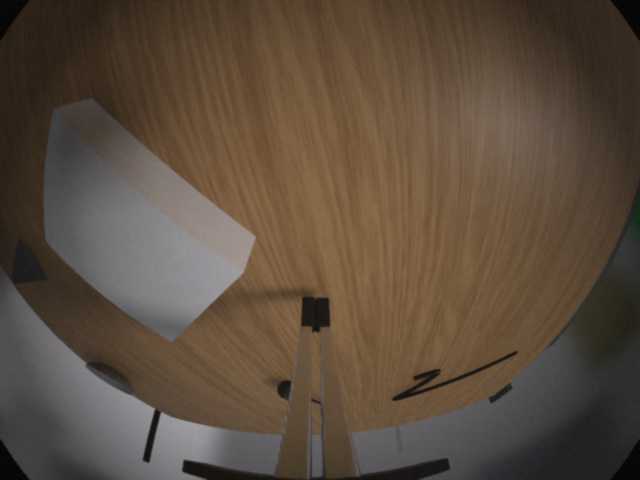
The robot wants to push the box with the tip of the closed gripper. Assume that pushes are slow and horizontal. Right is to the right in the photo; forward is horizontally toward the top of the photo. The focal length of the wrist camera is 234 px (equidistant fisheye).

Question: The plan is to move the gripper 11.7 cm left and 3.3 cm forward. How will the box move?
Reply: It slides, and turns clockwise by about 15° (seen from above).

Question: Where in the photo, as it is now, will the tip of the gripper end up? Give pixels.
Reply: (136, 257)

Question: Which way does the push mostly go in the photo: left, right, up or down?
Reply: left

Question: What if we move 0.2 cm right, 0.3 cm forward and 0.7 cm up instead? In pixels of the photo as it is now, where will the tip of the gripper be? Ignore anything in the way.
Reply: (318, 306)

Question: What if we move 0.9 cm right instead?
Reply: (330, 300)
